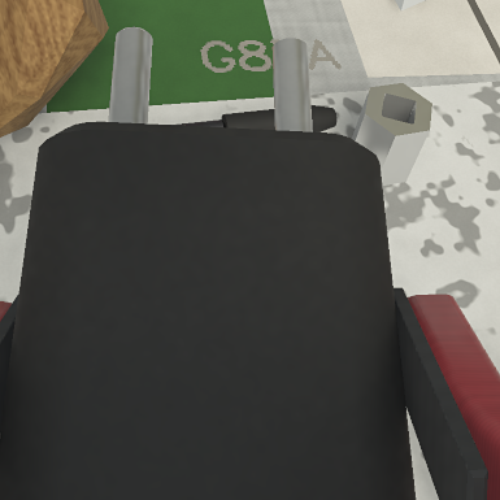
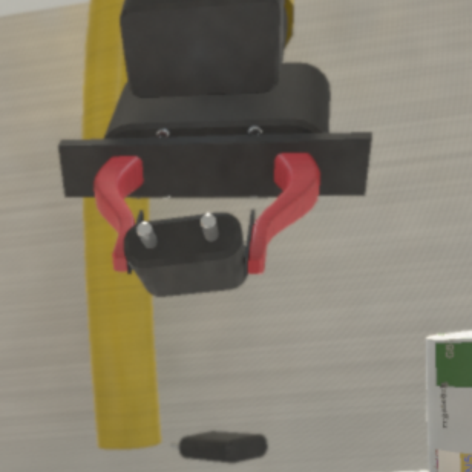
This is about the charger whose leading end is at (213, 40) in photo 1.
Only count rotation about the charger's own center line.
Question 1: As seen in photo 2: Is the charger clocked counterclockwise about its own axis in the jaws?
yes
